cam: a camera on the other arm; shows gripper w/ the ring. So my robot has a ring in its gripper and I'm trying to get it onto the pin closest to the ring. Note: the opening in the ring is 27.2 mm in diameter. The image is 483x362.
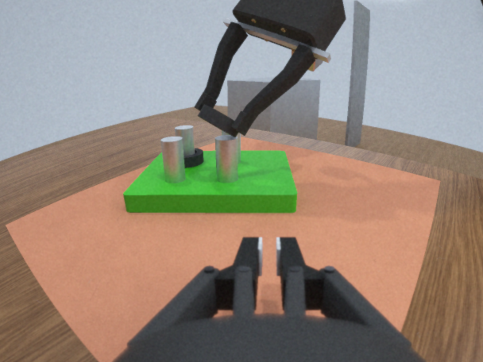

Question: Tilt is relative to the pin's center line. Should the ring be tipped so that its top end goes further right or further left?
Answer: left

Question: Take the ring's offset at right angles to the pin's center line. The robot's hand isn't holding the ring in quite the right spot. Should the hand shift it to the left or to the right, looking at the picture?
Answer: It should shift it to the right.

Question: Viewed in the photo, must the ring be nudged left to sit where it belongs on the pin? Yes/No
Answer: No

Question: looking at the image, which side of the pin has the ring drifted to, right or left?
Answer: left

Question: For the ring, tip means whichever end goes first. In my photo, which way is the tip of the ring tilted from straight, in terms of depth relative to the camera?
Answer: Toward the camera

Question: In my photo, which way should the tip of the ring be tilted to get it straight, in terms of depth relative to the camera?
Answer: Away from the camera
